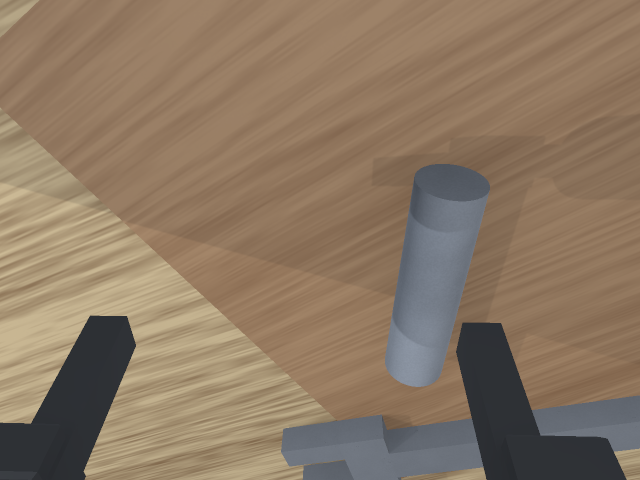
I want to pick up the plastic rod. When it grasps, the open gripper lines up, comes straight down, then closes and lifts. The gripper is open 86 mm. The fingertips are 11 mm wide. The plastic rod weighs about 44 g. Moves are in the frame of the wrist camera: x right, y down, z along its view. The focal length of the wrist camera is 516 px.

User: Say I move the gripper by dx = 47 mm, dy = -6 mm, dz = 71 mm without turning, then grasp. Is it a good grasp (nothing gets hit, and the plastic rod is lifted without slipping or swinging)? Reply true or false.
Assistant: true
